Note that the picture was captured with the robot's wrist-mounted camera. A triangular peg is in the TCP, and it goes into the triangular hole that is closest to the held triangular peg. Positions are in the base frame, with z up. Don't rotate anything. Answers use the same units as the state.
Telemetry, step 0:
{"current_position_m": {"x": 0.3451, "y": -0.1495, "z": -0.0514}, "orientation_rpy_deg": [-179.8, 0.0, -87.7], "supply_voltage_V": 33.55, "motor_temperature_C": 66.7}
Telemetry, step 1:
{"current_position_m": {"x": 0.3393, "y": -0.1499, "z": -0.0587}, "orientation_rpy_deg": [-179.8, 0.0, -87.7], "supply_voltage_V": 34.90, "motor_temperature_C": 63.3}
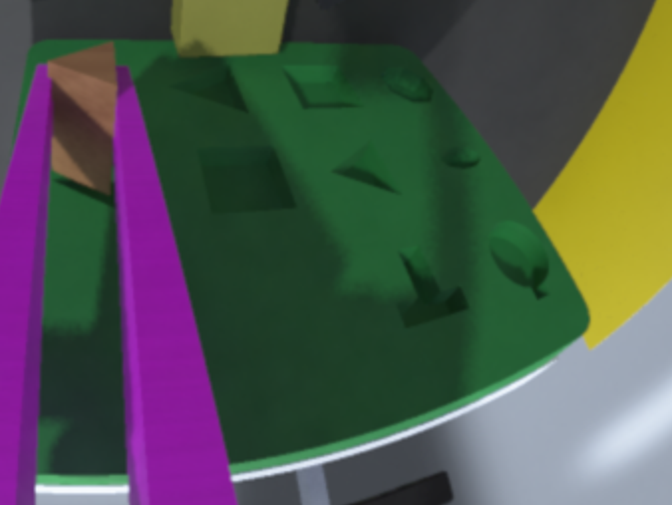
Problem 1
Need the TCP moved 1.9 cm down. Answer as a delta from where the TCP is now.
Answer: {"x": 0.0000, "y": 0.0000, "z": -0.0190}
